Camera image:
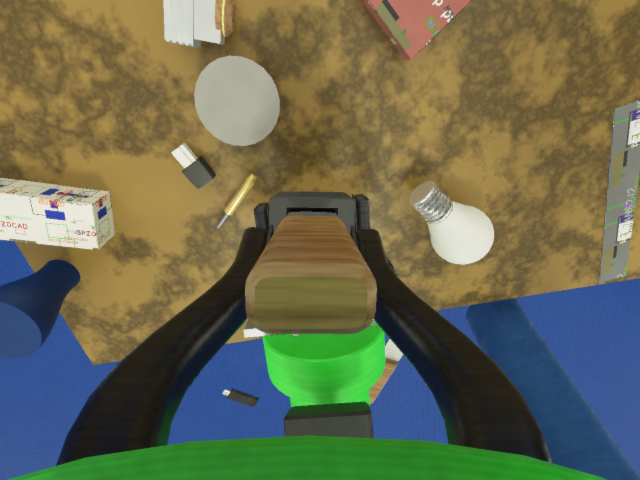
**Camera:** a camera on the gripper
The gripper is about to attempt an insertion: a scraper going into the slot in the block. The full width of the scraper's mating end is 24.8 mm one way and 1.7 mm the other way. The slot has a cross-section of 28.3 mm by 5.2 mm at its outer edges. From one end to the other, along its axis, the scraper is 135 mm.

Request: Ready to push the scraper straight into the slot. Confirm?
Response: Yes. It's lined up and straight, so push it straight in.
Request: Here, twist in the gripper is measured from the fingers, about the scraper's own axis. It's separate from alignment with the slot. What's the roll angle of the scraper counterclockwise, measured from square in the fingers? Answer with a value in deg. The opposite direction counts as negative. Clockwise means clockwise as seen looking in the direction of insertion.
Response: 0
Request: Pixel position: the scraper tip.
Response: [312, 212]
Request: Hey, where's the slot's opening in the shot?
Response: [312, 212]
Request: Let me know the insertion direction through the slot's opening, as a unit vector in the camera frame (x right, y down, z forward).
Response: [-0.02, -0.21, 0.98]
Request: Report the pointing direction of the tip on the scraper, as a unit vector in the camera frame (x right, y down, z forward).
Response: [-0.02, -0.21, 0.98]
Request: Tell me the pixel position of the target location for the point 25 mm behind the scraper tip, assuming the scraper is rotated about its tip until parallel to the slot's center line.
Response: [312, 218]
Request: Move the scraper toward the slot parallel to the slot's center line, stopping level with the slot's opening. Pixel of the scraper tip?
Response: [312, 212]
